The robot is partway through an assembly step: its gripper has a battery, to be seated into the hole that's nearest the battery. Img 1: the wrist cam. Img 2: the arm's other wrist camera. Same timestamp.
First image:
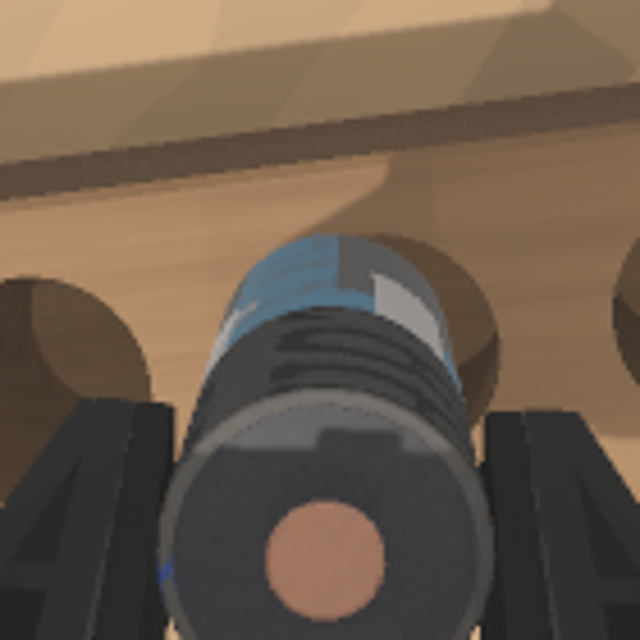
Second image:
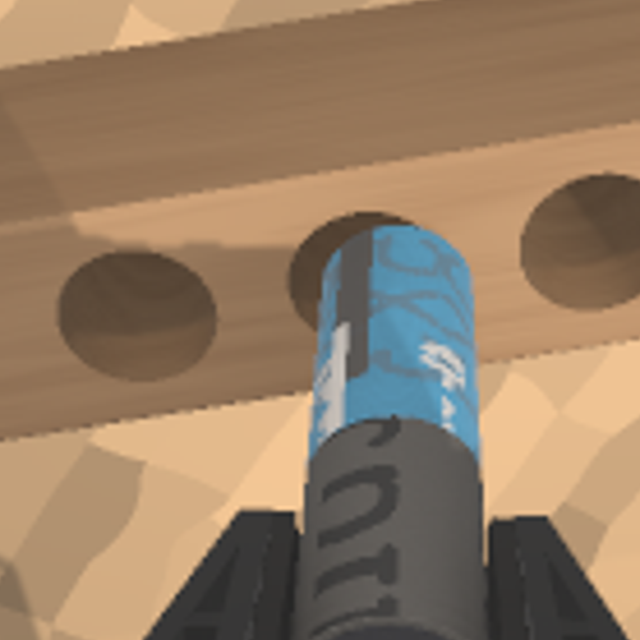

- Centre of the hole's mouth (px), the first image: (379, 353)
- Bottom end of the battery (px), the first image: (334, 347)
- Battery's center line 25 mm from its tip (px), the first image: (331, 409)
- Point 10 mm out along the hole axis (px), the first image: (369, 376)
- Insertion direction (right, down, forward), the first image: [0.08, -0.16, 0.98]
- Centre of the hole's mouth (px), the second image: (367, 281)
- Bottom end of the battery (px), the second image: (397, 288)
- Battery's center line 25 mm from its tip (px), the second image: (395, 414)
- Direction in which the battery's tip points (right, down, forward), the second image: [0.00, -0.64, 0.77]
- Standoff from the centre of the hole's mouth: 0.8 mm
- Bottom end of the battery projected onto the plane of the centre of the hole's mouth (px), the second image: (397, 284)
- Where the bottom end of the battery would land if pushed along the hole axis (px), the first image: (335, 345)
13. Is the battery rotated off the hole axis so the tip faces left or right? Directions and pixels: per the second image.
Right
